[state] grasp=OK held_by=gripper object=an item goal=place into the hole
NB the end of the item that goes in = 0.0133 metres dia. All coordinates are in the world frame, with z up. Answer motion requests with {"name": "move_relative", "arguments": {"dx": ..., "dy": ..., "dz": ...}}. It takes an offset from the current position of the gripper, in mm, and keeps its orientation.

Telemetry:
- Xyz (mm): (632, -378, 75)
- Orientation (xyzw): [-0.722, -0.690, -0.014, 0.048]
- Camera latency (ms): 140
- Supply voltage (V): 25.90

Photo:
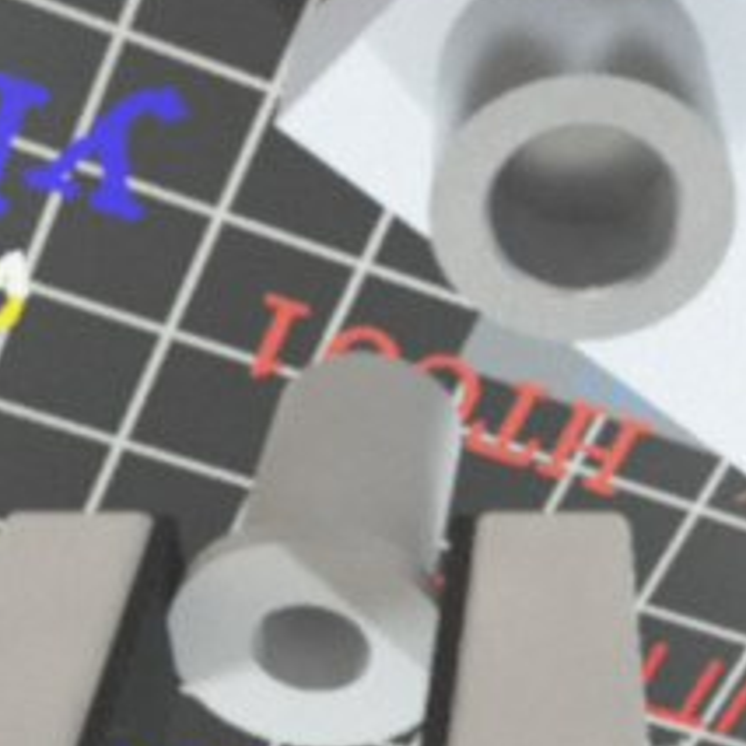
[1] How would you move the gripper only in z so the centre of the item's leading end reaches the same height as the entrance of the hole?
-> {"name": "move_relative", "arguments": {"dx": 0, "dy": 0, "dz": -28}}
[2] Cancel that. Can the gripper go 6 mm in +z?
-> {"name": "move_relative", "arguments": {"dx": 0, "dy": 0, "dz": 6}}
